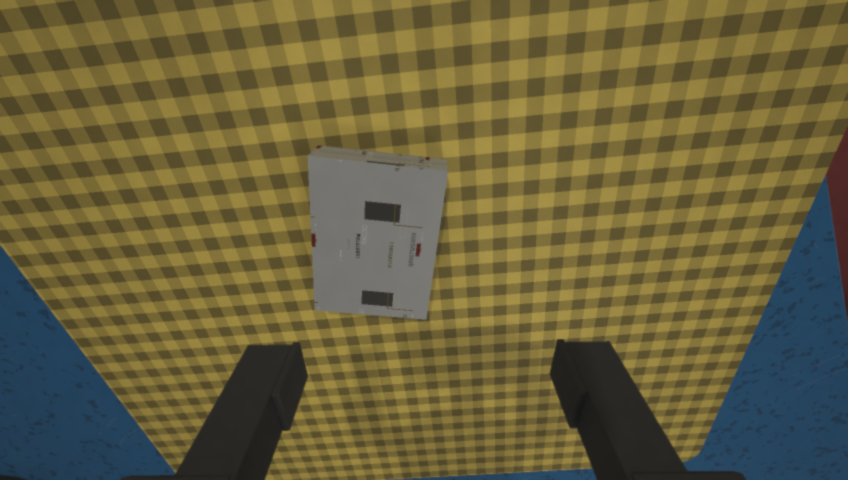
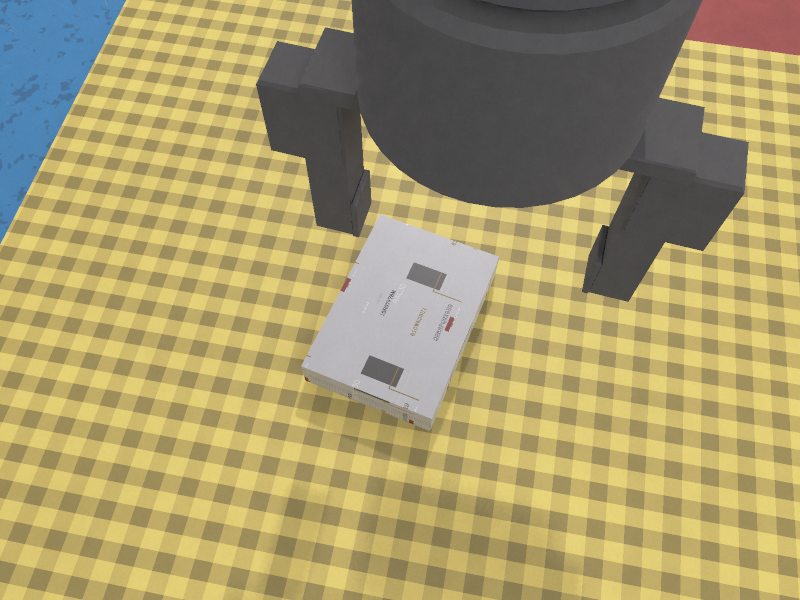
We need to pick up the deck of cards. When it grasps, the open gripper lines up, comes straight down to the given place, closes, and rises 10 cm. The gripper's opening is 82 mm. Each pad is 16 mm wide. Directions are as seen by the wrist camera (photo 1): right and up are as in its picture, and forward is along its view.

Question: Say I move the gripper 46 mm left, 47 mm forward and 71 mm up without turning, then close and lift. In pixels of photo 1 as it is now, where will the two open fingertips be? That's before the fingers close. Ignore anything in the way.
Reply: [238, 171] and [417, 169]

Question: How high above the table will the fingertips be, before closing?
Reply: 11 mm

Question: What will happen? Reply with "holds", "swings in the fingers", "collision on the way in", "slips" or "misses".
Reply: collision on the way in

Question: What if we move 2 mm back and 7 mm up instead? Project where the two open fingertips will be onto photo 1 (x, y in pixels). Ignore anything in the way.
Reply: [303, 337] and [554, 334]

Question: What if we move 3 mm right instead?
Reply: [313, 358] and [561, 356]

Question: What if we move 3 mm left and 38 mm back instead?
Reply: [238, 413] and [600, 410]

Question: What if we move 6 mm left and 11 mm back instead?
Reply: [273, 371] and [547, 368]

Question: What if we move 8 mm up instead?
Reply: [304, 334] and [552, 332]

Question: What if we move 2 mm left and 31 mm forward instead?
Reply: [322, 335] and [520, 332]

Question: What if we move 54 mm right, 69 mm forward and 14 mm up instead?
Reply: [452, 288] and [611, 286]

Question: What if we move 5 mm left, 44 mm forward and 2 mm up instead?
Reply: [325, 322] and [507, 320]
